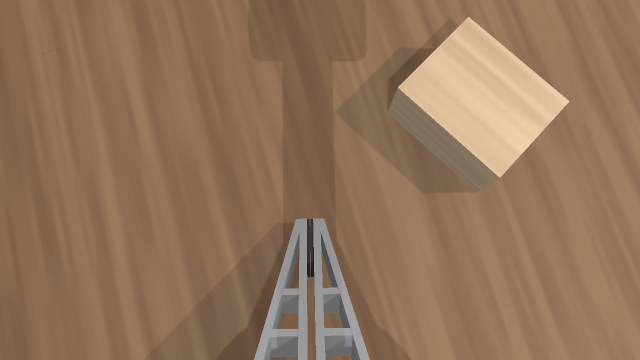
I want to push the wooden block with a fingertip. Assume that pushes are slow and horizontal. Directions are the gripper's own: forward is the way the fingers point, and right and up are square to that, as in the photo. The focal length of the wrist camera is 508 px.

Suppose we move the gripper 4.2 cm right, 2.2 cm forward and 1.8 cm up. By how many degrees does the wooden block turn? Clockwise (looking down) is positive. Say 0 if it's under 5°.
0
